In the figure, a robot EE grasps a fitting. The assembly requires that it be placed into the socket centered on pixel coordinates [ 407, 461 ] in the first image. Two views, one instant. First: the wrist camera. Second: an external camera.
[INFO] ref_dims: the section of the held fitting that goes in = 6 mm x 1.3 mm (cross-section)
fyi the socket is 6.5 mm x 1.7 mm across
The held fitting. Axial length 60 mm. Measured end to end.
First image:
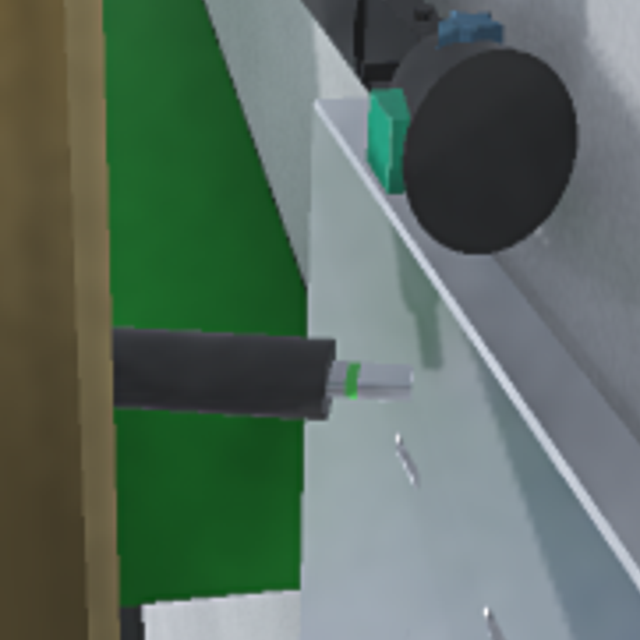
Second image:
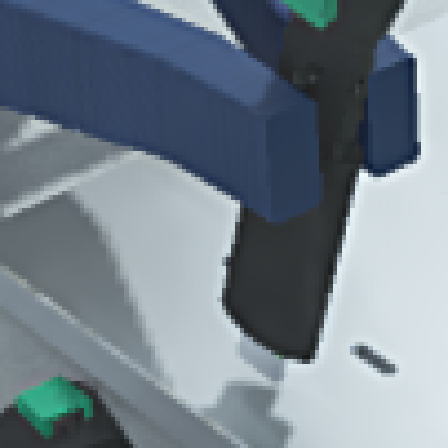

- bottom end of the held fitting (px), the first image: (412, 383)
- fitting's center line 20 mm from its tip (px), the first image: (153, 368)
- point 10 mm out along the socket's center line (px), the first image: (287, 471)
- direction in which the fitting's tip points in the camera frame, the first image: [0.98, 0.03, -0.20]
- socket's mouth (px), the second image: (374, 359)
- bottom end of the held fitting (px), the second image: (259, 366)
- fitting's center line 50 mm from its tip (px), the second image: (337, 12)
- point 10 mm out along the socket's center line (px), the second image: (368, 278)
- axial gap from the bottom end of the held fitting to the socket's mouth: 2 mm
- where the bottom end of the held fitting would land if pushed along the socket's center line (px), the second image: (261, 379)
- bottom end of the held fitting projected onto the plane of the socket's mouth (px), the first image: (433, 381)
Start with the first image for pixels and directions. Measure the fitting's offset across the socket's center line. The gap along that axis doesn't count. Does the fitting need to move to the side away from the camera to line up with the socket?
Yes
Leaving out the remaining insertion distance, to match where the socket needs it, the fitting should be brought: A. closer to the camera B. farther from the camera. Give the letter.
B
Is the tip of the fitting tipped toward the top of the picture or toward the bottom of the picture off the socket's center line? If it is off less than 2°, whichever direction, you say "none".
down
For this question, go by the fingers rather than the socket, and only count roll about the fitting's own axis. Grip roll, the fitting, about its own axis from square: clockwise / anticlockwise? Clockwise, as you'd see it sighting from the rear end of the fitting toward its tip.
anticlockwise
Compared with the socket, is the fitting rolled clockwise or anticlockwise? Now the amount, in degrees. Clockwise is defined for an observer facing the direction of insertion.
anticlockwise, 12°
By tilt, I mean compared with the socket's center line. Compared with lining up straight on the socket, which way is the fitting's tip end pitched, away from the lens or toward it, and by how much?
Toward the lens, 16°
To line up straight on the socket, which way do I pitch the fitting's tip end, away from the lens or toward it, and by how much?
Away from the lens, 16°
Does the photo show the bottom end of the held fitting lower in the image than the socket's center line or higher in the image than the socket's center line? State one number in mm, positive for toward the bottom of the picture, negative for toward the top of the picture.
-6
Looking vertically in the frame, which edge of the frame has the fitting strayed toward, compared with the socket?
The top edge
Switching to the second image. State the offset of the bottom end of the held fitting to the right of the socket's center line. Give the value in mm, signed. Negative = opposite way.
-12
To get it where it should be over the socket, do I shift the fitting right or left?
right
